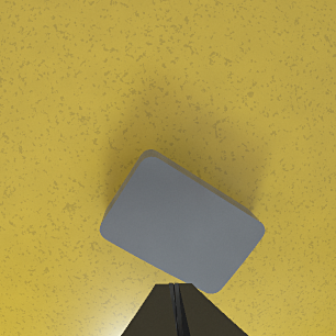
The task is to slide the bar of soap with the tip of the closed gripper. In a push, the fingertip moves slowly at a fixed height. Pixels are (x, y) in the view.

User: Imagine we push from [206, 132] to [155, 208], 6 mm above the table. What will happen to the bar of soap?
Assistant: It slides, and turns counterclockwise by about 40° (seen from above).
